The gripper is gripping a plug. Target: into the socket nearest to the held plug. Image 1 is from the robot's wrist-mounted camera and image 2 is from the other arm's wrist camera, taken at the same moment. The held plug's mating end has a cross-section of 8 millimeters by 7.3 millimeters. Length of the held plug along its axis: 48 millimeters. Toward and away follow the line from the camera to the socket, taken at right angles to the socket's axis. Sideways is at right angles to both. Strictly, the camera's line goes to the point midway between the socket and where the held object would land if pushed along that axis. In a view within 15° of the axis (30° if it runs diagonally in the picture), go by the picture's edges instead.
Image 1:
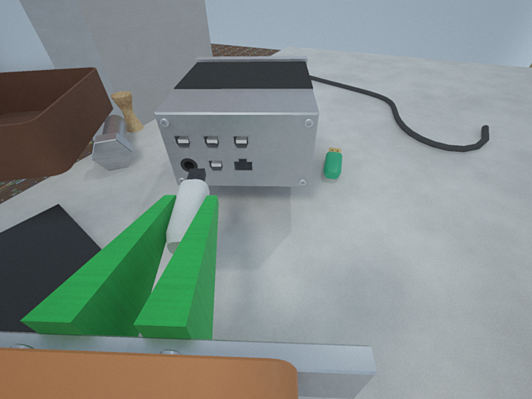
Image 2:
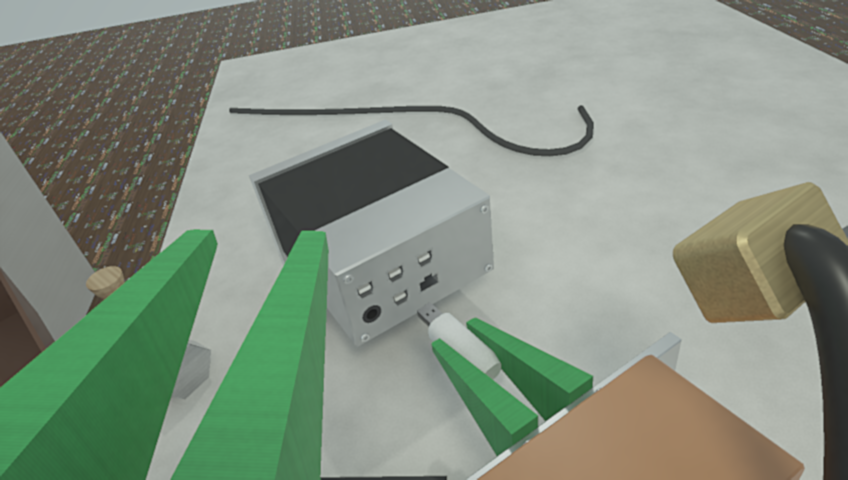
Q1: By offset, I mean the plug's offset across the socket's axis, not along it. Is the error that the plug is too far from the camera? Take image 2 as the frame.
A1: Yes
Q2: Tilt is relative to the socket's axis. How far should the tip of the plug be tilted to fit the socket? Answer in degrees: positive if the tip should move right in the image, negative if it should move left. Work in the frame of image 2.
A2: +3°
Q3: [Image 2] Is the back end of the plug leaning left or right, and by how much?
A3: Right, 3°
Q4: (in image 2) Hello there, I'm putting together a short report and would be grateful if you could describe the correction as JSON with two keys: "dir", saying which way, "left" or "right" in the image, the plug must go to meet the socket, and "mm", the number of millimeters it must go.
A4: {"dir": "right", "mm": 2.9}
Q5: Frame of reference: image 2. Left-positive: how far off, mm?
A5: 2.9 mm
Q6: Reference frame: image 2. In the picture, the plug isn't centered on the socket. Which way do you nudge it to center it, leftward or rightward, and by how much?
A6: Rightward, 2.9 mm
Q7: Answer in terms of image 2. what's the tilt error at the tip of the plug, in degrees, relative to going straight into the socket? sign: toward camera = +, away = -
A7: +5°
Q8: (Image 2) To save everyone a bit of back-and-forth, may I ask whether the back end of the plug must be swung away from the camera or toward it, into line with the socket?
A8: Toward
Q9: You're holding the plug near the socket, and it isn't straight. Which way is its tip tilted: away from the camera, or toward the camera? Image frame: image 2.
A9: toward
